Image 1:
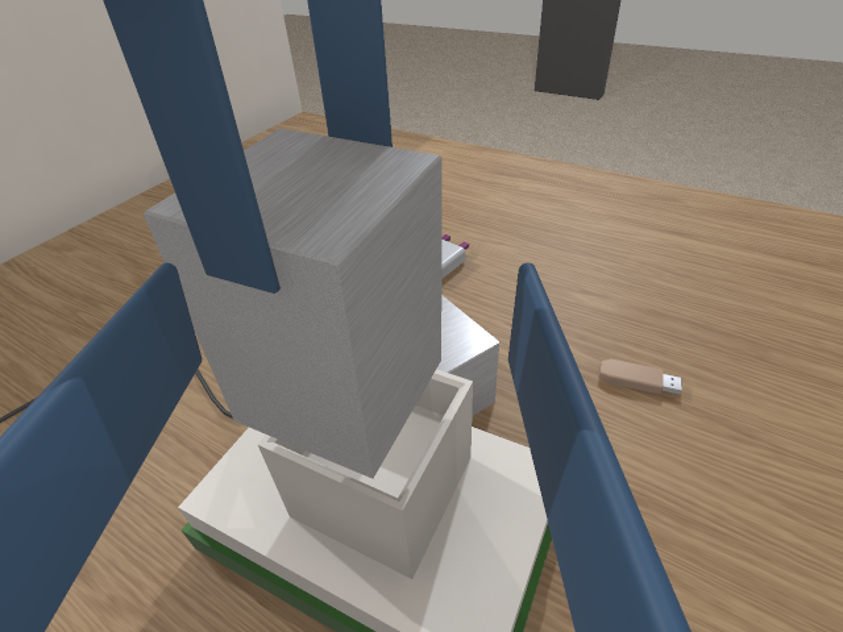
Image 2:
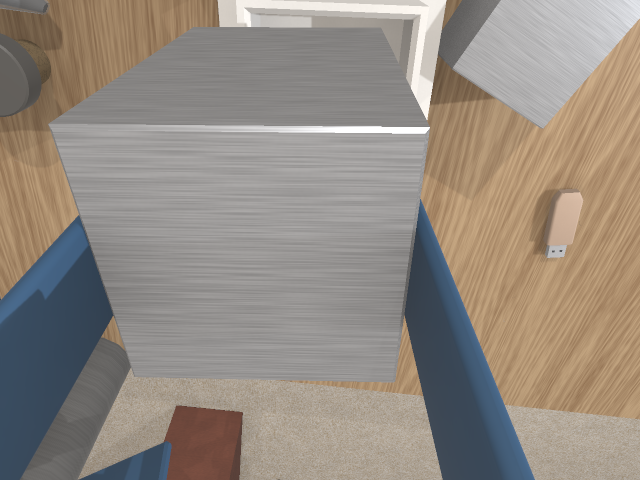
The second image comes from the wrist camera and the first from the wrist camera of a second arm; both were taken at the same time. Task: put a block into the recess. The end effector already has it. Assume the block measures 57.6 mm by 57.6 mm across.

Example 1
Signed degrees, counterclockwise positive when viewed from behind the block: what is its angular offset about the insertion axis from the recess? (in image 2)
+2
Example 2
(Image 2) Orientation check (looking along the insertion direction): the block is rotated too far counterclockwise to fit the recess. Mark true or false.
True
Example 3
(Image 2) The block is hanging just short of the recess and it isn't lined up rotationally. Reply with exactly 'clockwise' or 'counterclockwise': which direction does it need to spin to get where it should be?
clockwise
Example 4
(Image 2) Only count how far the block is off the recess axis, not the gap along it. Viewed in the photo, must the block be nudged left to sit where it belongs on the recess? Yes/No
No
